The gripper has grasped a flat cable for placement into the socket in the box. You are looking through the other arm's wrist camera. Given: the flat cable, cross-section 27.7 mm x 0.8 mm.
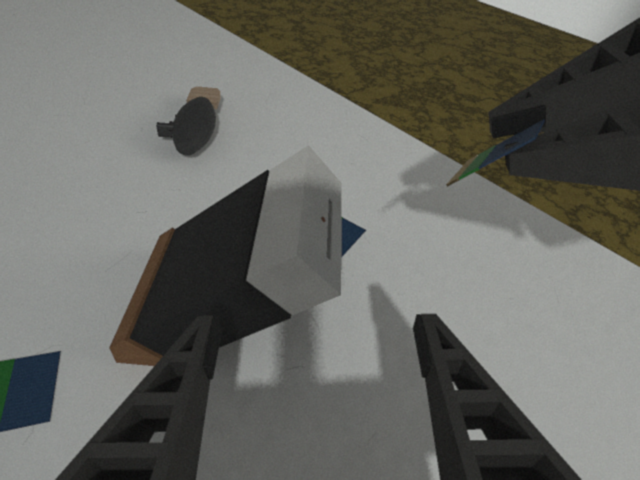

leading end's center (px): [458, 172]
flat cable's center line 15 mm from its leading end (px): [504, 147]
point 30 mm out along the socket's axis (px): [409, 186]
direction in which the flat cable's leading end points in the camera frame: [-0.67, 0.38, 0.64]
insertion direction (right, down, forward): [-0.80, 0.40, 0.45]
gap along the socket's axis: 43.8 mm
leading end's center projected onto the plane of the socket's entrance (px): [342, 230]
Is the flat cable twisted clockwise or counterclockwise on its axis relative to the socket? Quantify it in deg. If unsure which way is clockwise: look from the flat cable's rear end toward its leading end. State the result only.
31° clockwise
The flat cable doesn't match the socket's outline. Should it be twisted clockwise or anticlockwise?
anticlockwise
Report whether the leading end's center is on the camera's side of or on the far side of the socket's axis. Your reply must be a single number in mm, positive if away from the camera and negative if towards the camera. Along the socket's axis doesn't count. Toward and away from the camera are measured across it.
8.3
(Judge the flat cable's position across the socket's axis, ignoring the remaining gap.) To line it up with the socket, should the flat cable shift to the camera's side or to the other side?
the camera's side
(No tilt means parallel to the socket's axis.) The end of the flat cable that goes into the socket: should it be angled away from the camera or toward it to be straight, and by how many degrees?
Toward the camera, 13°
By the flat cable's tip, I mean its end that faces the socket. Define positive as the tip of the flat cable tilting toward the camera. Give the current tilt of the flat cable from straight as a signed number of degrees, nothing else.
-13
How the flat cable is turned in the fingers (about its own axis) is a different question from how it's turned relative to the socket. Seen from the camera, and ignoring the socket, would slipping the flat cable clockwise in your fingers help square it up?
No
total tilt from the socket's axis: 13°
